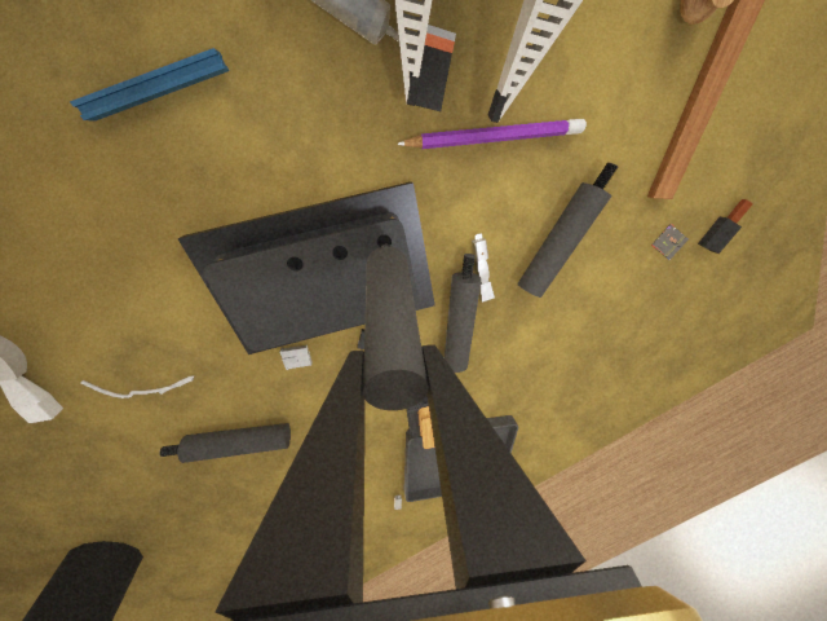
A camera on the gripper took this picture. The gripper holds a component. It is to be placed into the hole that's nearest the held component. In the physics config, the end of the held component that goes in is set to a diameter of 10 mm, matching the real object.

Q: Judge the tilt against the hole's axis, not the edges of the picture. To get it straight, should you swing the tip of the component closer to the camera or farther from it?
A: farther

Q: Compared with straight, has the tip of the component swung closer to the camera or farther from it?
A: closer

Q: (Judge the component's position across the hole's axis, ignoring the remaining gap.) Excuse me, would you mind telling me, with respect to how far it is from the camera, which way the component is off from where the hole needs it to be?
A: Too far from the camera

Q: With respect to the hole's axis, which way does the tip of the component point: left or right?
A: right

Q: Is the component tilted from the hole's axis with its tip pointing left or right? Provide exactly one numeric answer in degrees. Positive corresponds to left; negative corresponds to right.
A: -6.7
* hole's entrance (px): (384, 241)
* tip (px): (386, 250)
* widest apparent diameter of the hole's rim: 15 px
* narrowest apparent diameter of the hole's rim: 14 px
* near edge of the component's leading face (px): (384, 244)
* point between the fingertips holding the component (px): (393, 354)
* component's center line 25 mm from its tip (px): (387, 268)
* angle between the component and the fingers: 0.0°
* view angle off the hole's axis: 17.5°

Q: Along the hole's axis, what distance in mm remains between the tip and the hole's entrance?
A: Unclear at this size: about 0 to 15 mm. A closer look would settle it.
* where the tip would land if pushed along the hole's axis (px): (384, 245)
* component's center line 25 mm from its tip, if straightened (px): (390, 263)
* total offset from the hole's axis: 2 mm
